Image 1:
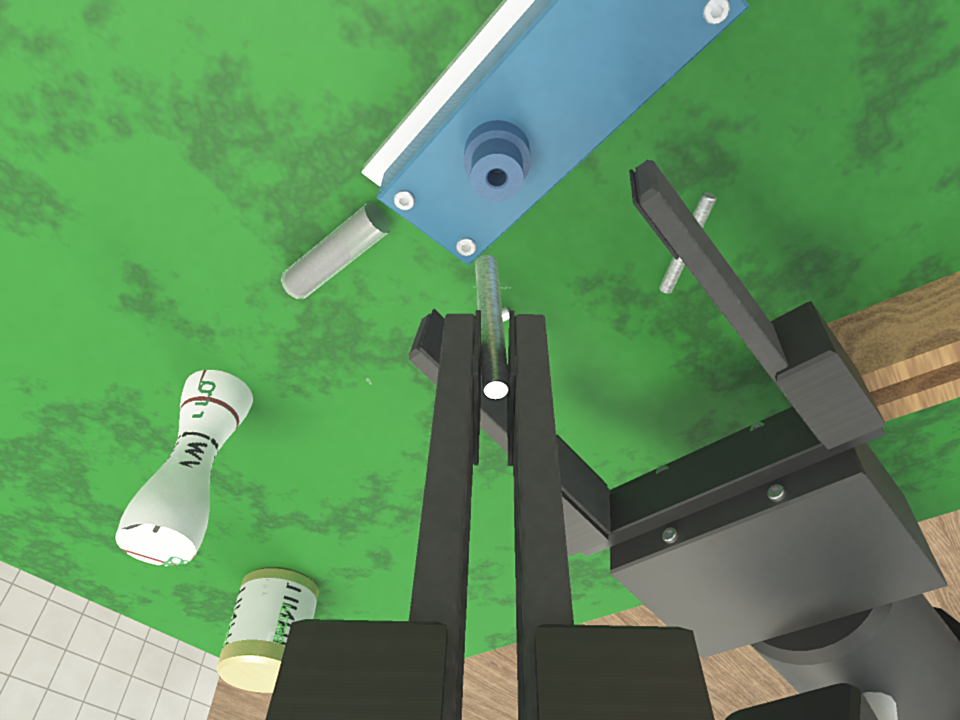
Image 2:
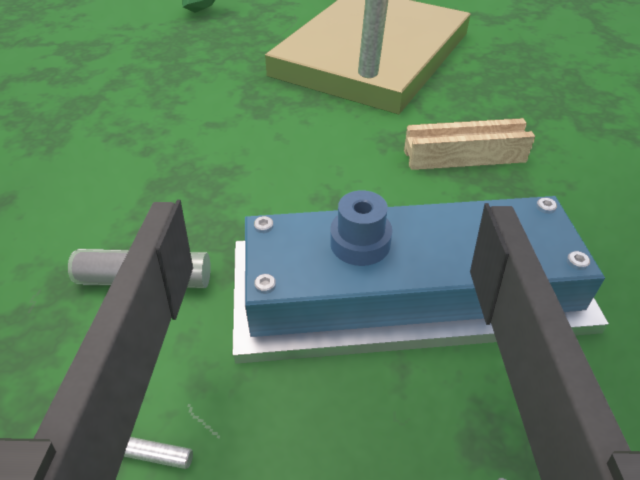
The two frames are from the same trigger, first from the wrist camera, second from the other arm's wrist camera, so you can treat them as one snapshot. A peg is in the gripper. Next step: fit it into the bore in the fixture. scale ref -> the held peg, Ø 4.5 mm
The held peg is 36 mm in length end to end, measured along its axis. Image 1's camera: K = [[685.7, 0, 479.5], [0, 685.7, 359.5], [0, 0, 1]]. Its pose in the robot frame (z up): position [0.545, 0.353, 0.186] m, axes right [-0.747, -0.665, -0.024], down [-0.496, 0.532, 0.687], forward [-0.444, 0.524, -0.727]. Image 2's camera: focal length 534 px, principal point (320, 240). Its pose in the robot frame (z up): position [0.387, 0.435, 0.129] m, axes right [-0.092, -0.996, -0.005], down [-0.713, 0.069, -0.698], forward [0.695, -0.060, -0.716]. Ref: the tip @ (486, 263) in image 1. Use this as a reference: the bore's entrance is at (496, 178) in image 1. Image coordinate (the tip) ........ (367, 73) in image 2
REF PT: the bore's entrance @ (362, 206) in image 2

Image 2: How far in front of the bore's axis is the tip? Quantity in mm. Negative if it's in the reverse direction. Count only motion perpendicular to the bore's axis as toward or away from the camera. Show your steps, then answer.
Image 2: tip at (367, 73), bore at (362, 206)
Image 1: tip at (486, 263), bore at (496, 178)
Let g be the gap along the axis, d the offset away from image 2's camera, and s the offset to the right in image 2
s ≈ -0.9 mm
In image 2 it looks 28.7 mm out along the axis: 0.74 g + 0.67 d = 28.7
In image 1 it looks 16.7 mm out along the axis: 0.48 g - 0.7 d - 0.53 s = 16.7
Solving: g = 36.9 mm, d = 2.1 mm
=> -2.1
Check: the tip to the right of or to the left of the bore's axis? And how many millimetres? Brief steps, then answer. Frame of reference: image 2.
Tip at (367, 73), bore at (362, 206)
Gap along the axis ≈ 36.8 mm
Pushed straight in, it lands at (359, 201)
Its miss has a component of 3.5 px to the left
Scale that way ≈ 3.79 px/mm
Offset = 3.5 / 3.79 = 0.9 mm
=> 0.9 mm left
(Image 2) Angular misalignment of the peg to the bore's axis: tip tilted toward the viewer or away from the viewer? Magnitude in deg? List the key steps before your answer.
If it were straight, the peg would be seen about 62° from end-on
It's seen about 60° from end-on
Its back end leans 62 - 60 = 2° toward the viewer, so its tip points away from the viewer
=> 2 degrees away
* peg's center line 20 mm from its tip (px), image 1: (491, 327)
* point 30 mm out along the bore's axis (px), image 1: (496, 248)
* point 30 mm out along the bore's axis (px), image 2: (369, 106)
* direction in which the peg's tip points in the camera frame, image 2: [-0.04, 0.67, 0.74]
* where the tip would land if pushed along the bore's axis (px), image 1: (488, 174)
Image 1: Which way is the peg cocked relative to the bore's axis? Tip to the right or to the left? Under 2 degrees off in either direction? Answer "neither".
left
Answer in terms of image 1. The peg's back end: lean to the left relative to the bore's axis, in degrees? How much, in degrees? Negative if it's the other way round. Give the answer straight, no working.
-4
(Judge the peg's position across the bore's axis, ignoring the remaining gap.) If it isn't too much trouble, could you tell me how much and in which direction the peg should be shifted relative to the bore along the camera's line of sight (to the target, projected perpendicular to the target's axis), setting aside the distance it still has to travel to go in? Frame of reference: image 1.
1.0 mm away from the camera
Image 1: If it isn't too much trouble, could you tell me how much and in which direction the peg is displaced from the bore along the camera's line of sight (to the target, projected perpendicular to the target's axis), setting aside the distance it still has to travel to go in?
1.0 mm toward the camera
